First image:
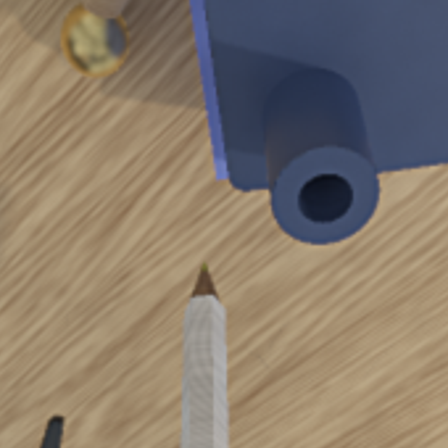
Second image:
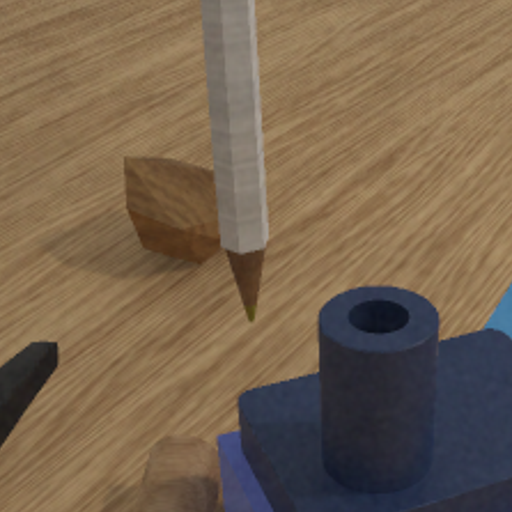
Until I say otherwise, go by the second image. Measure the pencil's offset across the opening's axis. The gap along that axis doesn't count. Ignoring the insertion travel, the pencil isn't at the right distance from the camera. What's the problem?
It's too close to the camera.
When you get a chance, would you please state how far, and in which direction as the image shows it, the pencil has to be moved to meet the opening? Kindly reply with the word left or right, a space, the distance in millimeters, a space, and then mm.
right 26 mm
